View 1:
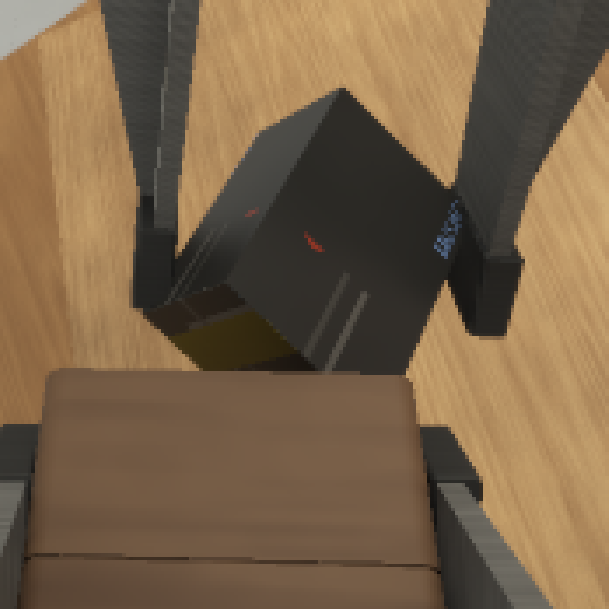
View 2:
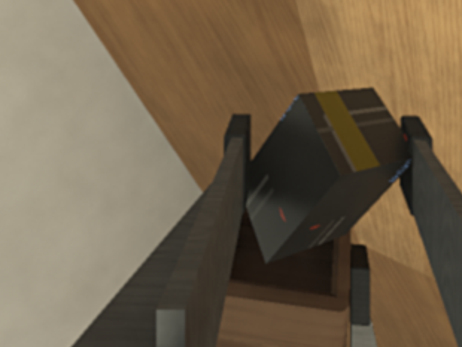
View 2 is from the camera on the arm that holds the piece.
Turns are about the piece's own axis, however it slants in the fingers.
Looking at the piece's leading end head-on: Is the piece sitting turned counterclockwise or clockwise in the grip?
clockwise
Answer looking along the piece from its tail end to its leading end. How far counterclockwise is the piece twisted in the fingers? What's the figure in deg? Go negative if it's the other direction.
30
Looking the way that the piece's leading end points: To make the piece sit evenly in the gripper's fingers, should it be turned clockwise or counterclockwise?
clockwise
